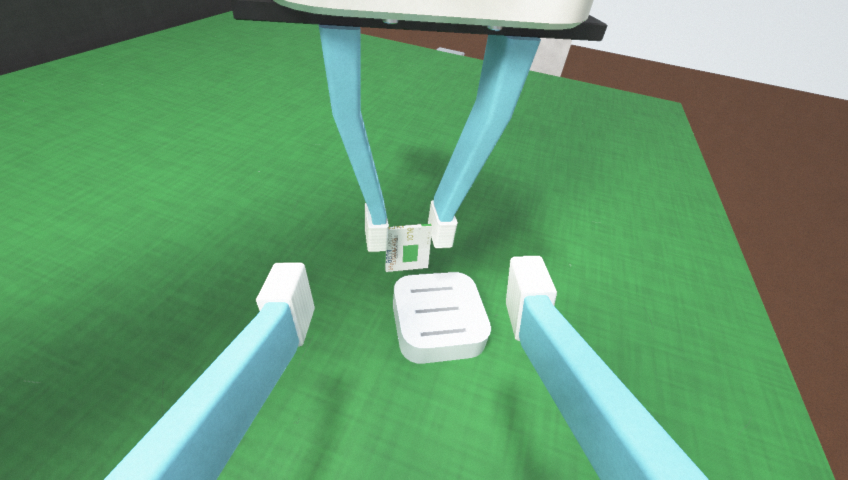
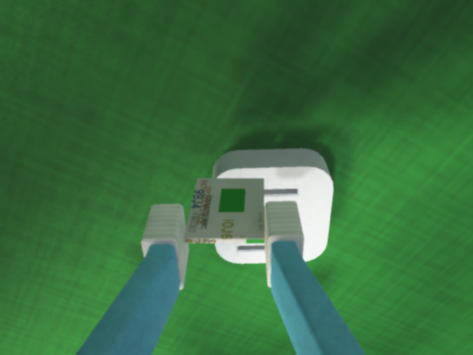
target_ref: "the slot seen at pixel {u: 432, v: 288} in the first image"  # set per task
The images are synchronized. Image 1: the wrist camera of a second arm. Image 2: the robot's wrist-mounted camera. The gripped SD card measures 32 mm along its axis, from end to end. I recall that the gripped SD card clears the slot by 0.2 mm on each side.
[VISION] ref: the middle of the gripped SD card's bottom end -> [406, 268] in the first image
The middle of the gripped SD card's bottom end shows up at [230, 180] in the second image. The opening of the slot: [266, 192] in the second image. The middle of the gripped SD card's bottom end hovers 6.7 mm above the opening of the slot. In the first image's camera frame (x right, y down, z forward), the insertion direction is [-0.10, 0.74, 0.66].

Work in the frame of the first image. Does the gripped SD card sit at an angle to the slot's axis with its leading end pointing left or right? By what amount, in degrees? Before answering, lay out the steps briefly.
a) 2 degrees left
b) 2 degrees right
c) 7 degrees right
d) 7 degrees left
Leading end at [406, 268]
30 mm back along its center line: [408, 229]
If it were straight, that would be at [411, 228]
The difference has a component of 2.4 px left
At about 1.94 px/mm, that's 2.4 / 1.94 = 1.2 mm
Its rear end leans asin(1.2 / 30) = 2° that way, so its leading end points right
=> b

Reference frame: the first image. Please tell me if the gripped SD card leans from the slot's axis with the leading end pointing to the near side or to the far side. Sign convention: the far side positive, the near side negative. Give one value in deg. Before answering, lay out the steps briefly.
Leading end at [406, 268]
30 mm back along its center line: [408, 229]
If it were straight, that would be at [411, 228]
The difference has a component of 1.3 px to the near side
At about 1.26 px/mm, that's 1.3 / 1.26 = 1.0 mm
Its rear end leans asin(1.0 / 30) = 2° that way, so its leading end points to the far side
=> +2

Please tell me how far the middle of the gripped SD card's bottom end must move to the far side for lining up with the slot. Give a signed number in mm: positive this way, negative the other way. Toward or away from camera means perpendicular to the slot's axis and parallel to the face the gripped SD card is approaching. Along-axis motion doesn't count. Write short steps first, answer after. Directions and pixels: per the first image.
The first image: leading end at [406, 268], slot at [432, 288]
The second image: leading end at [230, 180], slot at [266, 192]
Let g be the gap along the axis, d the offset away from the first image's camera, and s the offset to the right in the first image
s ≈ -16.0 mm
In the first image it looks 8.5 mm out along the axis: 0.66 g + 0.75 d + 0.04 s = 8.5
In the second image it looks -5.9 mm out along the axis: 0.57 g - 0.76 d + 0.31 s = -5.9
Solving: g = 6.7 mm, d = 6.3 mm
=> -6.3

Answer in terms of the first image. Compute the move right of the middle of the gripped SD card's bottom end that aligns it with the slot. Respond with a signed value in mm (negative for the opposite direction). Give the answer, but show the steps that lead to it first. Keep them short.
Leading end at [406, 268], slot at [432, 288]
Gap along the axis ≈ 6.7 mm
Pushed straight in, it lands at [405, 276]
Its miss has a component of 28.0 px left
Scale that way ≈ 1.75 px/mm
Offset = 28.0 / 1.75 = 16.0 mm
=> +16.0

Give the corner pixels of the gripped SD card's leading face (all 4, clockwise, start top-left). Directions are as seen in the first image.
[385, 269], [427, 265], [427, 267], [385, 272]

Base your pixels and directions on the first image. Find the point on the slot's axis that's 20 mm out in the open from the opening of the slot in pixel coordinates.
[436, 264]

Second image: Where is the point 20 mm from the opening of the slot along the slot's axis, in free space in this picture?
[270, 225]

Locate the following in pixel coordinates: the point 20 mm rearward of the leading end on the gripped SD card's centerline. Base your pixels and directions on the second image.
[226, 215]

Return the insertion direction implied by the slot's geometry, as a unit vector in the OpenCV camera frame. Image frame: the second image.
[0.00, -0.55, 0.84]

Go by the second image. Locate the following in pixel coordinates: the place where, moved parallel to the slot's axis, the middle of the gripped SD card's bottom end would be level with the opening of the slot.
[230, 170]

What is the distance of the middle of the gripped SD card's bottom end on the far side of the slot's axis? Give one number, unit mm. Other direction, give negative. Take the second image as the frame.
-10.9

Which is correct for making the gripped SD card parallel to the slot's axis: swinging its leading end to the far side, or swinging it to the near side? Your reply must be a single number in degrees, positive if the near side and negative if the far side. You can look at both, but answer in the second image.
-1
